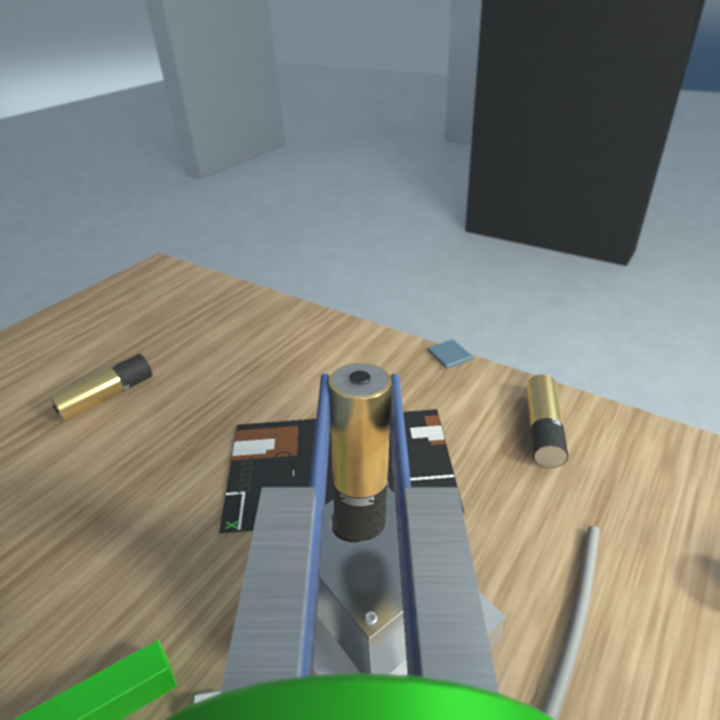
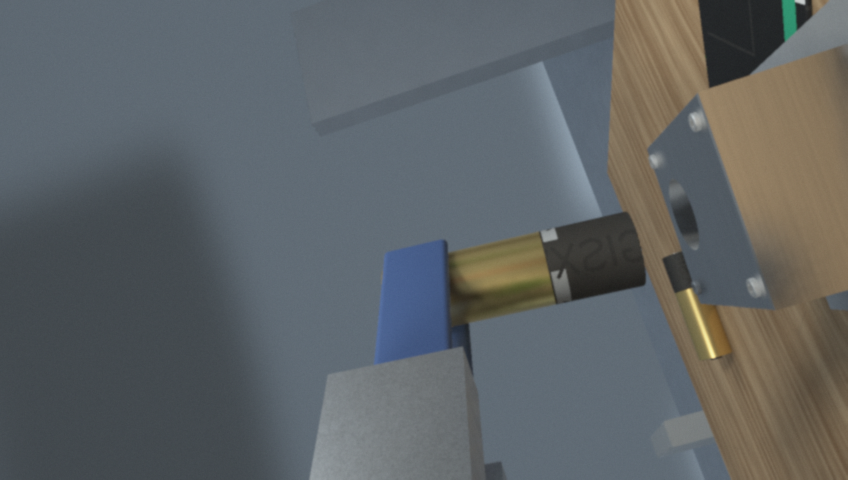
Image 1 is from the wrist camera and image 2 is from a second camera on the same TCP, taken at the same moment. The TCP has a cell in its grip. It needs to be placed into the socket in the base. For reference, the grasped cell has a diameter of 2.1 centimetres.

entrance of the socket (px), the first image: x=354, y=521
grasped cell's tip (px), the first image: x=359, y=520
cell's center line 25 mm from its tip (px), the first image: x=359, y=476
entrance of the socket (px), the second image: x=683, y=214
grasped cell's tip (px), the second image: x=635, y=248
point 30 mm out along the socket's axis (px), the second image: x=582, y=245
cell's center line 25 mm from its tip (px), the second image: x=545, y=268
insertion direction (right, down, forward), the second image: [0.95, -0.30, -0.11]
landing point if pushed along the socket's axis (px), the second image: x=701, y=228
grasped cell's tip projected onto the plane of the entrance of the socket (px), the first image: x=361, y=547

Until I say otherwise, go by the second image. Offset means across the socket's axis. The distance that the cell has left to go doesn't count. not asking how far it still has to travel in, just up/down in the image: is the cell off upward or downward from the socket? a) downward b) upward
a

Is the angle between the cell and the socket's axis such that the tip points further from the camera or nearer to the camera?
nearer

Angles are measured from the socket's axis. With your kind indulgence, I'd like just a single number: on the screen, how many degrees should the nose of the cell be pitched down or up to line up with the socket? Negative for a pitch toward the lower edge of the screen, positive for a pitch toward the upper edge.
+4.4°

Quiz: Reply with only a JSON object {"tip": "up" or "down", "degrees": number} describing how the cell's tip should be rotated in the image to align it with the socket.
{"tip": "up", "degrees": 4.4}

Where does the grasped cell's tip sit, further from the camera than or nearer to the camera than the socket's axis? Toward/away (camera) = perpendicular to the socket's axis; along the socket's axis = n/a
nearer

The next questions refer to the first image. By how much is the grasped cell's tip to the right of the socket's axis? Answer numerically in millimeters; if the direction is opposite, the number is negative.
2

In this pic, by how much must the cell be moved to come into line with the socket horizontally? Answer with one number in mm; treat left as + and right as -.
+2 mm

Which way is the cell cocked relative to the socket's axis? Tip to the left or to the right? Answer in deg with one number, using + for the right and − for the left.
-2.8
